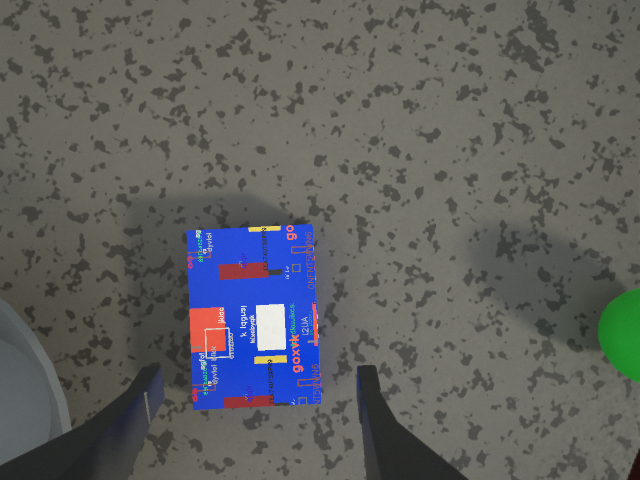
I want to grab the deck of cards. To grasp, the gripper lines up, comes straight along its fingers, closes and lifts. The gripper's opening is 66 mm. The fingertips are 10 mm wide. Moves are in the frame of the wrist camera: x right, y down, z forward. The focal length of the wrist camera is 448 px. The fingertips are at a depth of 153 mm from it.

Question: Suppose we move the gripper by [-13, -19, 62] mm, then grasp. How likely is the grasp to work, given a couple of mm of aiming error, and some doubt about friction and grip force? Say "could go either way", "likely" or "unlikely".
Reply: could go either way

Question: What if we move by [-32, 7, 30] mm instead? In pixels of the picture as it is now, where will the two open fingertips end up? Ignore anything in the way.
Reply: [110, 374] and [271, 373]

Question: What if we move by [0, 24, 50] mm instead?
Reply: [201, 400] and [347, 399]

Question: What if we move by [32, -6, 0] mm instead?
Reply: [256, 364] and [450, 363]

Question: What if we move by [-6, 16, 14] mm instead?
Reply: [161, 413] and [338, 412]

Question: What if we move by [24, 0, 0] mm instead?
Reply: [232, 382] and [425, 381]

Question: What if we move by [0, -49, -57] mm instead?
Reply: [71, 236] and [378, 233]
